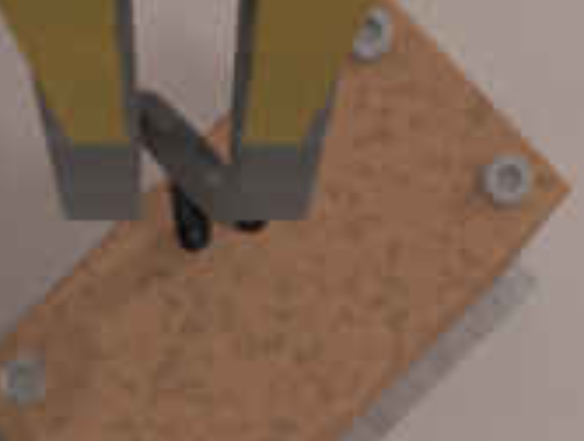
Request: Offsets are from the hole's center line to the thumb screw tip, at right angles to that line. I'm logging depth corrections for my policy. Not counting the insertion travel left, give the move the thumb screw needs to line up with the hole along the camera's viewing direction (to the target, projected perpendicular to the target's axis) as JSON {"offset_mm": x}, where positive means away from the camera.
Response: {"offset_mm": 3.3}
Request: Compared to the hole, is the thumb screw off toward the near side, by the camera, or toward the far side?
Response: Toward the near side, 3.3 mm.
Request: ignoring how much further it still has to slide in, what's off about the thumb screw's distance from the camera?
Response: it's too close
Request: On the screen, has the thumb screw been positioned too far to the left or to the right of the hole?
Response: It has been positioned too far to the left.
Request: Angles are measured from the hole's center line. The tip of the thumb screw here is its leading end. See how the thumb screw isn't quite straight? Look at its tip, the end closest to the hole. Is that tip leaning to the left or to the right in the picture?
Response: Right
